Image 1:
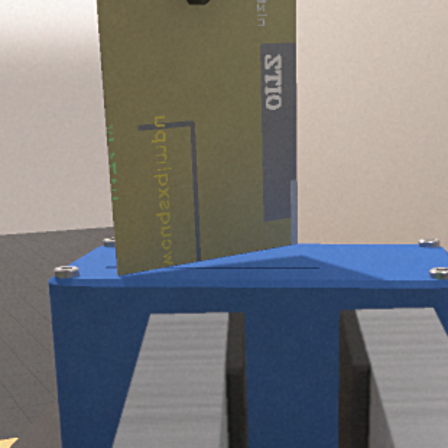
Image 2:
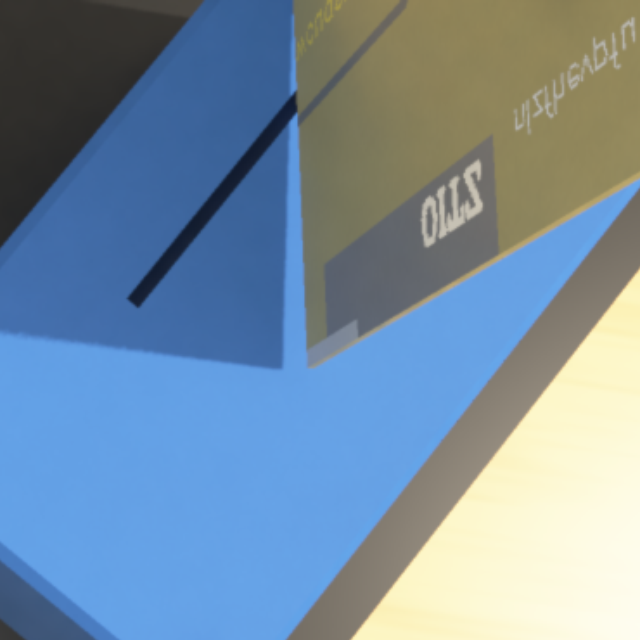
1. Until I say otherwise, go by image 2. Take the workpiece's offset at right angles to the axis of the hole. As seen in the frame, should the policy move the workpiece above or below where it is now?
Above

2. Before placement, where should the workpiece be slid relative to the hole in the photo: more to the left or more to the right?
It should be slid more to the left.

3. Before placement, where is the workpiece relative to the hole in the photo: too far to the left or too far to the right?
It's too far to the right.

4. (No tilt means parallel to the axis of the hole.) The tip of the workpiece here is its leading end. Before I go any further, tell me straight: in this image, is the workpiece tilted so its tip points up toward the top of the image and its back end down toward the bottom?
No

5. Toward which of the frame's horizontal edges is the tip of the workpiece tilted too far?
Toward the bottom edge

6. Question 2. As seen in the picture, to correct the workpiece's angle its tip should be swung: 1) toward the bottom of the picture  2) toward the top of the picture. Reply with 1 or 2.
2

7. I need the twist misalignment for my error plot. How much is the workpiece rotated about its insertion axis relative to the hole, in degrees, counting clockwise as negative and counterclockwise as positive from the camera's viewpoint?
39.5°

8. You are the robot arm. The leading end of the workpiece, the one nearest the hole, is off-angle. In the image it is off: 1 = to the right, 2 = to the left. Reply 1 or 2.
1
